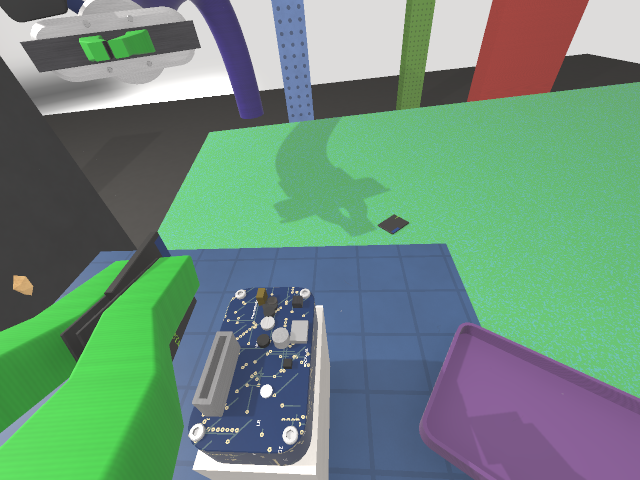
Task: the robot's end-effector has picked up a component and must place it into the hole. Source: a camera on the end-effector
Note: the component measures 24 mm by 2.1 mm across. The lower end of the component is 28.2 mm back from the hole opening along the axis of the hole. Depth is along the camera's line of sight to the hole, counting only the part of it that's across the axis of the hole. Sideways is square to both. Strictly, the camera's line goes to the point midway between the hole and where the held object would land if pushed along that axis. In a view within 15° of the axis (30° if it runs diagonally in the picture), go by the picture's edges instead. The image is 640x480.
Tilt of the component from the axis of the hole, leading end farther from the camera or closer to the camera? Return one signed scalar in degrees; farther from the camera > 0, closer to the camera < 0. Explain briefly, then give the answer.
If it were straight, the component would be seen about 42° from end-on
It's seen about 46° from end-on
Its rear end leans 46 - 42 = 4° farther from the camera, so its leading end points closer to the camera
Answer: -4
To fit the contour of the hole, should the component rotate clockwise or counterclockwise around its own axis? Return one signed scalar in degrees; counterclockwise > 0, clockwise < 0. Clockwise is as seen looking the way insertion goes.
-5
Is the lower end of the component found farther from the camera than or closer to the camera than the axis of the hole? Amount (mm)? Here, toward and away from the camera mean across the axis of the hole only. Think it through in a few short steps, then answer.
Leading end at (182, 329), hole at (213, 364)
Gap along the axis ≈ 28.2 mm
Pushed straight in, it lands at (211, 367)
Its miss has a component of 0.6 px closer to the camera
Scale that way ≈ 2.09 px/mm
Offset = 0.6 / 2.09 = 0.3 mm
Answer: 0.3 mm closer
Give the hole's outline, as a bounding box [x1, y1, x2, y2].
[198, 335, 226, 398]
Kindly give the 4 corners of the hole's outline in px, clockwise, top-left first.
(219, 335), (226, 335), (207, 398), (198, 398)
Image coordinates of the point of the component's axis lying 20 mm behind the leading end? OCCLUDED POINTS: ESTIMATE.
(154, 289)
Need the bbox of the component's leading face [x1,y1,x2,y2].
[165, 301, 197, 364]
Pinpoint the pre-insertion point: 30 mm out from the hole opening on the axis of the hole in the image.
(184, 323)
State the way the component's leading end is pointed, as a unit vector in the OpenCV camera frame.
[0.10, 0.79, 0.61]
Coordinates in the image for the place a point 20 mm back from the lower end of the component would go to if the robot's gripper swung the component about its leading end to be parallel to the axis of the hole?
(154, 292)
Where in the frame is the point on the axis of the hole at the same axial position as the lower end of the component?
(186, 326)
